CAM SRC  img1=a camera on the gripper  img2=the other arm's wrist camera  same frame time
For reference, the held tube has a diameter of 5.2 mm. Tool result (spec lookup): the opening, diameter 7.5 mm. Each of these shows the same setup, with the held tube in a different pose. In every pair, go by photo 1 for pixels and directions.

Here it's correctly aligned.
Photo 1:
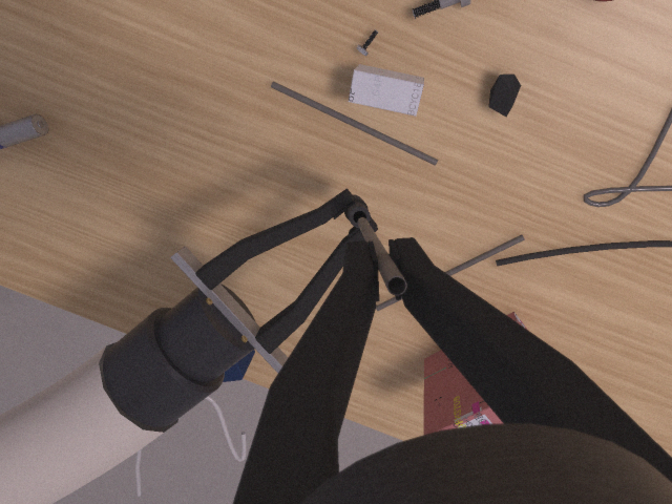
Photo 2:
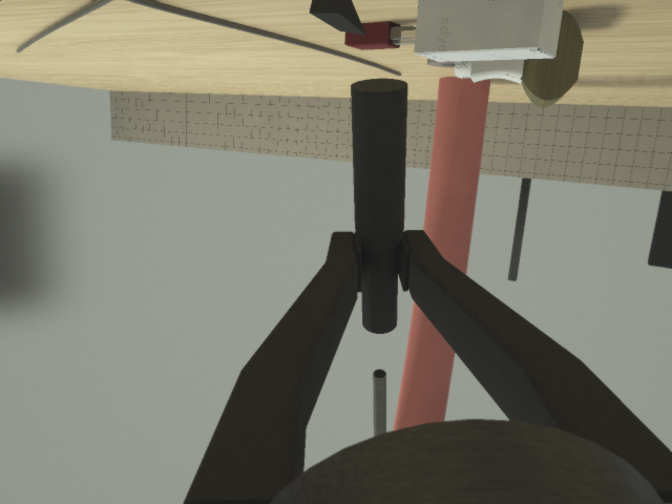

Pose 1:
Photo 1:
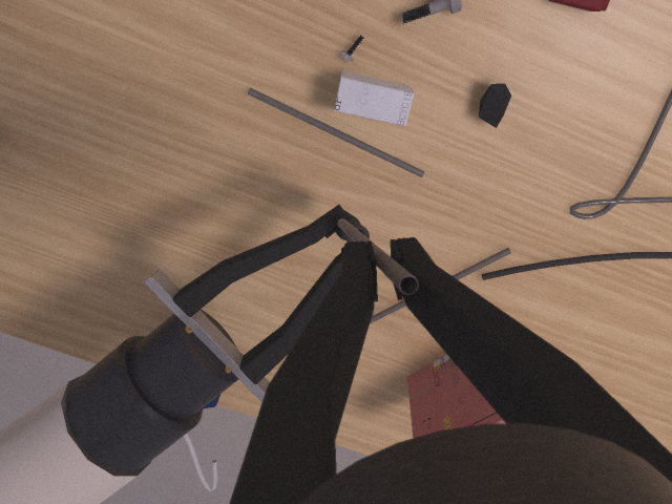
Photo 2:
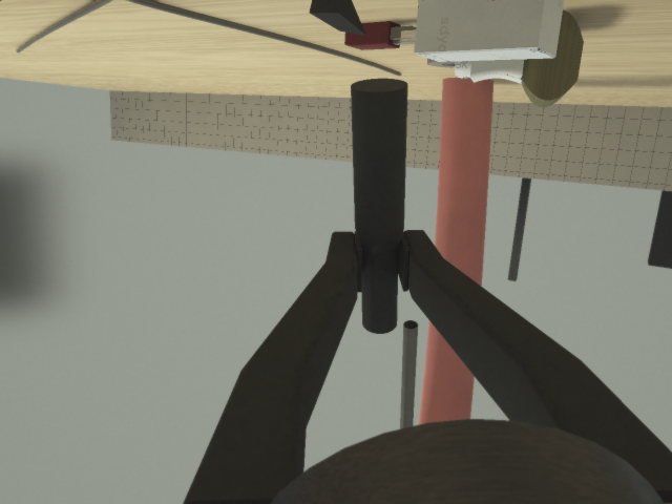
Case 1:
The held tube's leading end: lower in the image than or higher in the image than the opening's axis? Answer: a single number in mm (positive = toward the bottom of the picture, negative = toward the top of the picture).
-7.2
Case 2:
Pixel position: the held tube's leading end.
(342, 223)
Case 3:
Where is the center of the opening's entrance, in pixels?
(358, 236)
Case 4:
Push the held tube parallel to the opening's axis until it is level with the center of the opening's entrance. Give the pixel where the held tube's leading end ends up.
(342, 223)

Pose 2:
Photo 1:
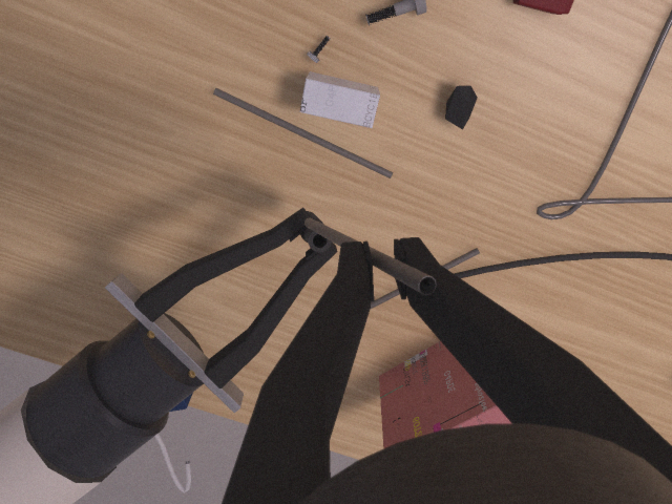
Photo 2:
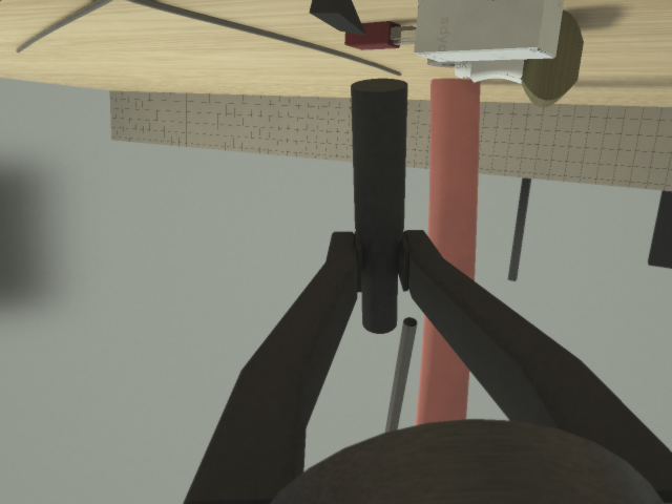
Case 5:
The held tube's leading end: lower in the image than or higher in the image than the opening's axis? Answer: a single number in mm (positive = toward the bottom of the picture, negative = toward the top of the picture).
-9.8
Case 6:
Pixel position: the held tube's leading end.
(309, 222)
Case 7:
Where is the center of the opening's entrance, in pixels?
(319, 240)
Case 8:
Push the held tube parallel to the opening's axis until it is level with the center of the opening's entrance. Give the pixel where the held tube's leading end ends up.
(308, 222)

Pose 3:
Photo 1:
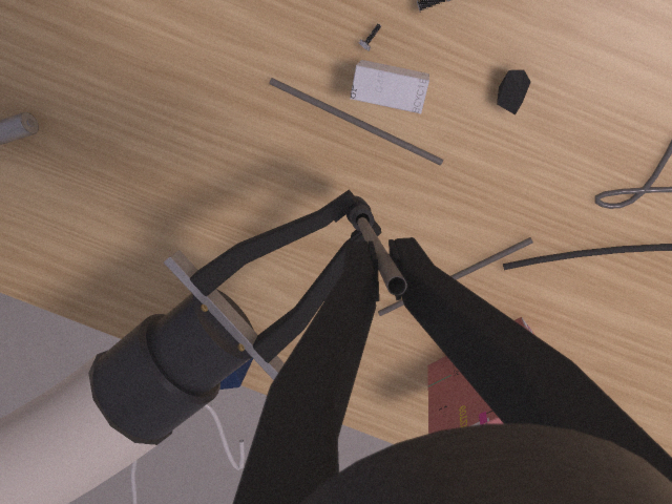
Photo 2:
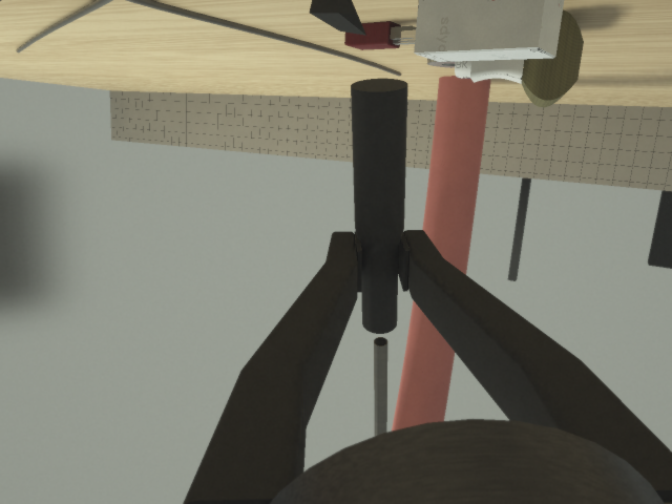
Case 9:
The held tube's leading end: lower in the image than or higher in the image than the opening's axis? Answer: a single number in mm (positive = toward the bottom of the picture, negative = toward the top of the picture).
+0.1
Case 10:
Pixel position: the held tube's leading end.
(362, 222)
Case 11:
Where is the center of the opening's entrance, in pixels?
(362, 220)
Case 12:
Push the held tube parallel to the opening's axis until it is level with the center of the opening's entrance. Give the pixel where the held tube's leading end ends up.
(361, 220)

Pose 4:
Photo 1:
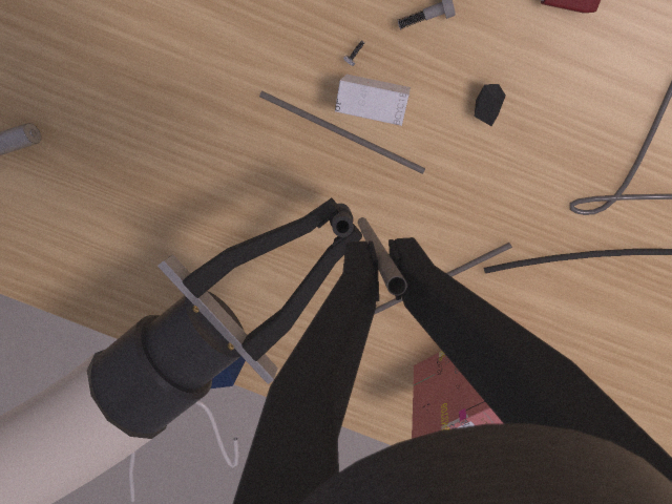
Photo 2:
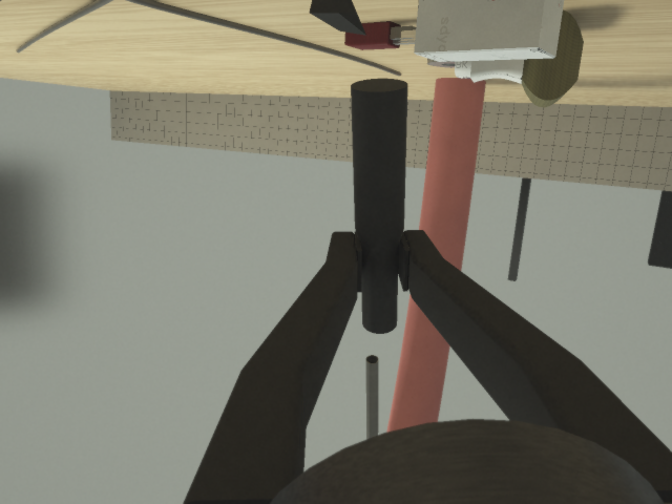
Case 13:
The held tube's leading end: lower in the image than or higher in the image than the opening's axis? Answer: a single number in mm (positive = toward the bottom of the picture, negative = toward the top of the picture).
-5.6
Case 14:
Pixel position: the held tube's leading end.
(362, 222)
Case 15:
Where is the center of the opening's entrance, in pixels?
(342, 226)
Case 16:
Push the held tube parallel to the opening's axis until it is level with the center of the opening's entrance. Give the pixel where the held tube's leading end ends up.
(359, 217)
